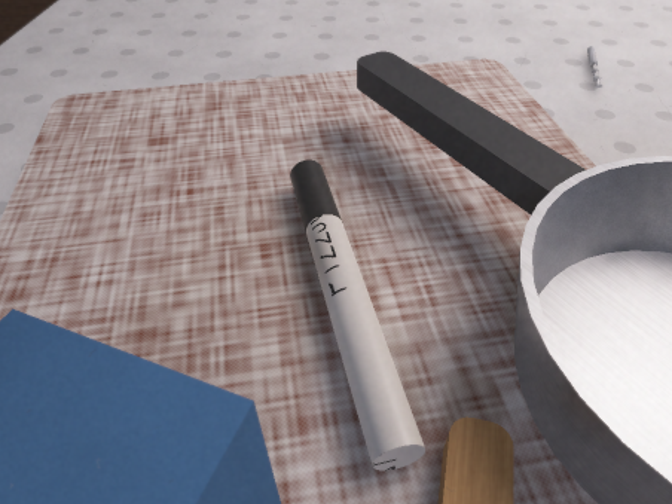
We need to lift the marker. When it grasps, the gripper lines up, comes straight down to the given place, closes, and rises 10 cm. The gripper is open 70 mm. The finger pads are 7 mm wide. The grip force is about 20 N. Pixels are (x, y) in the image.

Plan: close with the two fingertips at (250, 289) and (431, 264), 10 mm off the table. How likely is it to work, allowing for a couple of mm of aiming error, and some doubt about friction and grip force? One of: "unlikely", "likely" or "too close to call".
too close to call
